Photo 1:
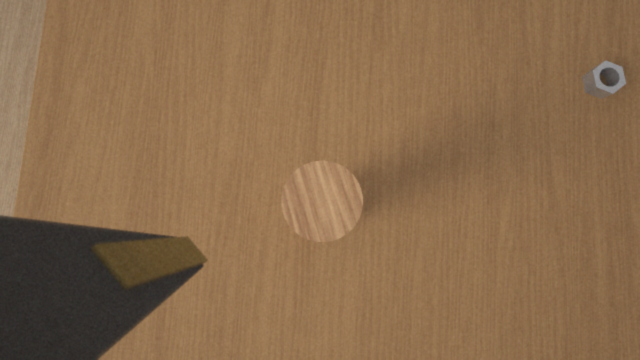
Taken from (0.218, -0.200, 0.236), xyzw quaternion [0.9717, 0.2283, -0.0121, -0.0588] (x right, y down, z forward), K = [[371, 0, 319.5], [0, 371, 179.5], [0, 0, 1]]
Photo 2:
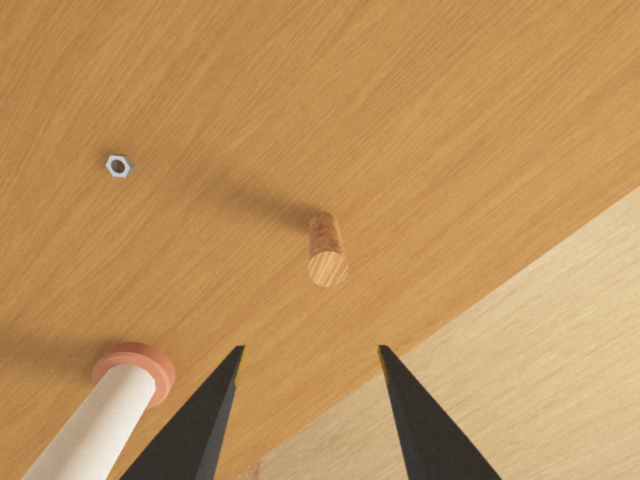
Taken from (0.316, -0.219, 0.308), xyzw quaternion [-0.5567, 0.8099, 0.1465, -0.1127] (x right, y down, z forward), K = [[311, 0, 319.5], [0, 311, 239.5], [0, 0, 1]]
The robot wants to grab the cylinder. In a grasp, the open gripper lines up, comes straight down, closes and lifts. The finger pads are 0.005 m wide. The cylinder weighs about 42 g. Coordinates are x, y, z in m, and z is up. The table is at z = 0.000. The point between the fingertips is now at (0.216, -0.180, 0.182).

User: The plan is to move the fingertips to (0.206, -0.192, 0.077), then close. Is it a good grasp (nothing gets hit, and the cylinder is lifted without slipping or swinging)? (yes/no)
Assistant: yes

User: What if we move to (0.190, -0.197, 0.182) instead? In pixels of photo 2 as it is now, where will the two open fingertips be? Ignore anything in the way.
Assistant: (297, 376) and (422, 375)

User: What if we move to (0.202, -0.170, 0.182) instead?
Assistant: (240, 374) and (367, 374)

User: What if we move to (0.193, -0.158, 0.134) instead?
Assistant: (246, 334) and (343, 334)

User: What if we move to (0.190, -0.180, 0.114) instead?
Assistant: (280, 311) and (370, 311)

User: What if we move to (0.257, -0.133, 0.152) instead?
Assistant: (149, 281) and (267, 282)

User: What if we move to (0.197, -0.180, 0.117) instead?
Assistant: (276, 305) and (367, 305)

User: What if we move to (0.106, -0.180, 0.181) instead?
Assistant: (323, 478) and (428, 477)

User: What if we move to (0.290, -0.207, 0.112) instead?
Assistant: (257, 166) and (363, 168)
